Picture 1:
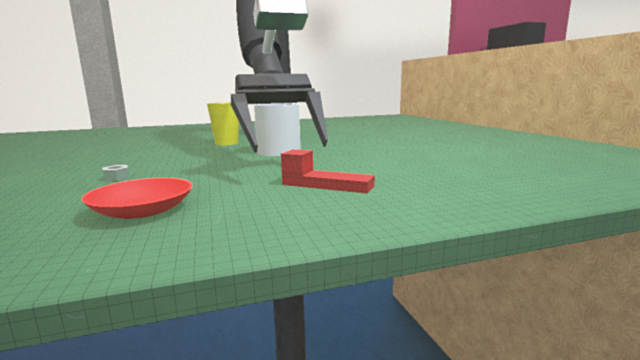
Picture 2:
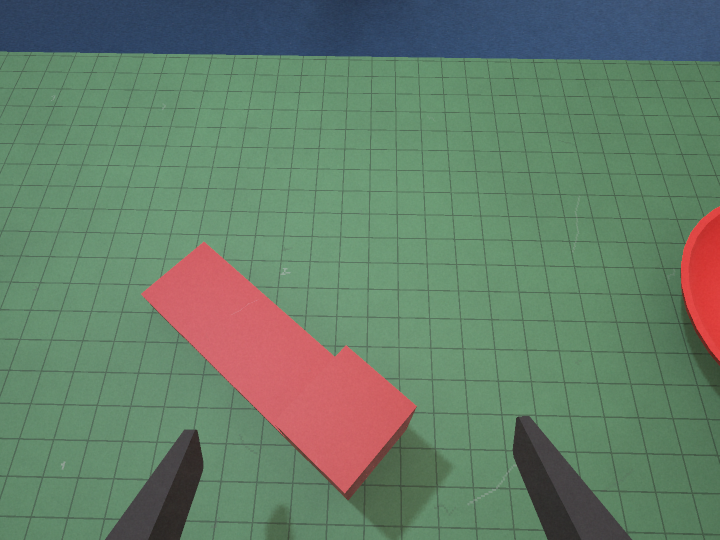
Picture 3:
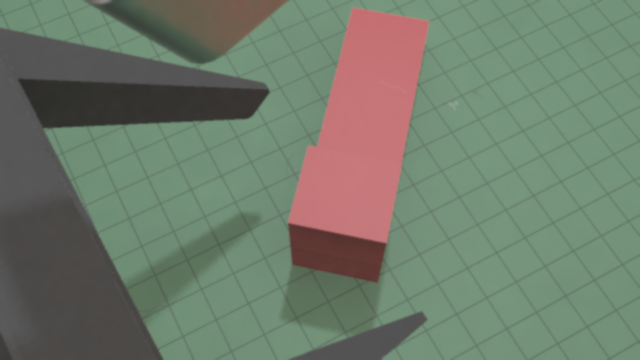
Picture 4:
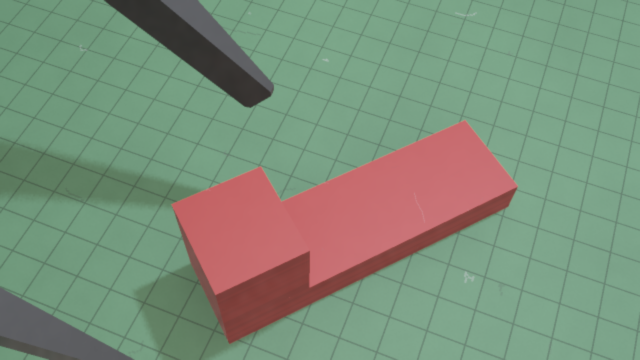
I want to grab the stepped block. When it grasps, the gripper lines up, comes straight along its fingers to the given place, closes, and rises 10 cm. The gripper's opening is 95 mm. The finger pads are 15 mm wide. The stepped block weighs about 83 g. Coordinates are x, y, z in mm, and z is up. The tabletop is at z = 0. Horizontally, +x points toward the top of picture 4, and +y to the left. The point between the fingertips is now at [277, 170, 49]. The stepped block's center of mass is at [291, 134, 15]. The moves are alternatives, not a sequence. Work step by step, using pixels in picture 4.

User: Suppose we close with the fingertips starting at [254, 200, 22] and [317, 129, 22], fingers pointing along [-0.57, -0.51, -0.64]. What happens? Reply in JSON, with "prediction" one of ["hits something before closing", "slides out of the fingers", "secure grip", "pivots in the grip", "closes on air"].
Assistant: Open fingertips: [115, 323] and [335, 159]
Their height above the table: 22 mm
Way in: clear.
The fingers overlap it by 21 mm from their tips.
Width at the pads: 33 mm
Once gripped, the pads press on it about 5° from head-on.
Weight: about 83 g
Center of mass: [321, 231]
The pads can hold that.
Answer: {"prediction": "secure grip"}

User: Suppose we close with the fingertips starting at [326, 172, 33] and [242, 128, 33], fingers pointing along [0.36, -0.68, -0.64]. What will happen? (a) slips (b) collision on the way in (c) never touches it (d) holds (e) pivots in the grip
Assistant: Open fingertips: [217, 120] and [344, 350]
Their height above the table: 33 mm
Way in: clear.
The fingers overlap it by 25 mm from their tips.
Width at the pads: 34 mm
Once gripped, the pads press on it head-on.
Weight: about 83 g
Center of mass: [321, 231]
The pads can hold that.
Answer: d
